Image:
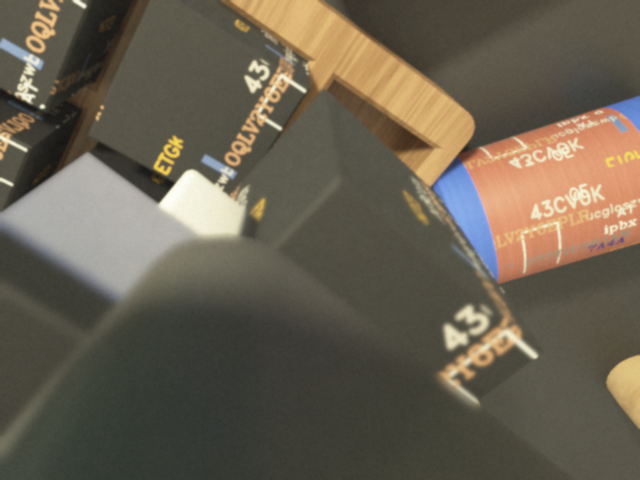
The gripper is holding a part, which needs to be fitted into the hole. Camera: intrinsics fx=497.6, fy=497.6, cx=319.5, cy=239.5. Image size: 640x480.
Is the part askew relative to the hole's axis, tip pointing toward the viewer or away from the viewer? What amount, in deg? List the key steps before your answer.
Tip at (329, 200)
50 mm back along its center line: (338, 289)
If it were straight, that would be at (344, 302)
The difference has a component of 14.2 px toward the viewer
At about 3.85 px/mm, that's 14.2 / 3.85 = 3.7 mm
Its back end leans asin(3.7 / 50) = 4° that way, so its tip points away from the viewer
=> Away, 4 deg
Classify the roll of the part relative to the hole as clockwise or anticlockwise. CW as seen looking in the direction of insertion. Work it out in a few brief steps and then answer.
Across its tip, its midline runs from (280, 251) to (382, 145)
Matched to the hole, that would run from (289, 256) to (373, 138)
So it's rolled about 8° clockwise
=> Clockwise
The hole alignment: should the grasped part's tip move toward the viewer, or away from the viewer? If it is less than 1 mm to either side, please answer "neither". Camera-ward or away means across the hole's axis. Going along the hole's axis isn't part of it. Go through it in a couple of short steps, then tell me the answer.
Tip at (329, 200), hole at (350, 167)
Gap along the axis ≈ 45.9 mm
Pushed straight in, it lands at (321, 148)
Its miss has a component of 24.9 px toward the viewer
Scale that way ≈ 2.46 px/mm
Offset = 24.9 / 2.46 = 10.1 mm
=> Away
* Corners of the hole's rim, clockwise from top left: (334, 80), (436, 150), (362, 240), (265, 184)
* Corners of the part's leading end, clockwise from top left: (324, 91), (435, 195), (333, 291), (223, 206)
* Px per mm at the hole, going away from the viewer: 2.4
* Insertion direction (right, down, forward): [-0.05, -0.50, 0.87]
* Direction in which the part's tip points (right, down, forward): [-0.02, -0.44, 0.90]
